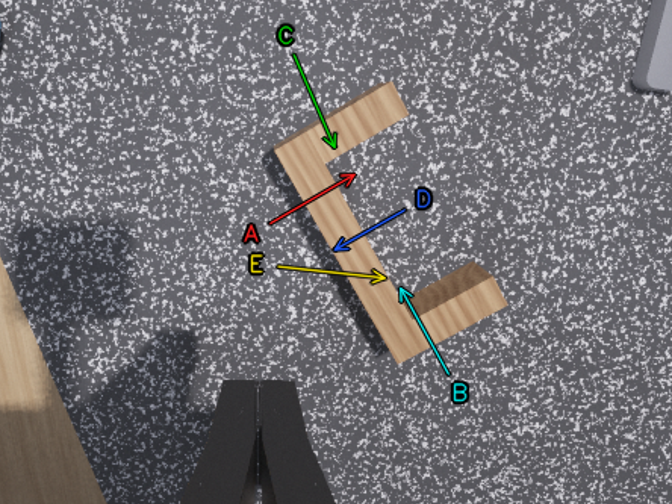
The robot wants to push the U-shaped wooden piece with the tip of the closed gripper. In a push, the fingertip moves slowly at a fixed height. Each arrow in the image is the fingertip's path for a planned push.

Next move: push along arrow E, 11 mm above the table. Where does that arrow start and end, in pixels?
From (277, 266) to (384, 278)

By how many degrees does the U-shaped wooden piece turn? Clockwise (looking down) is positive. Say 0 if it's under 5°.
-20
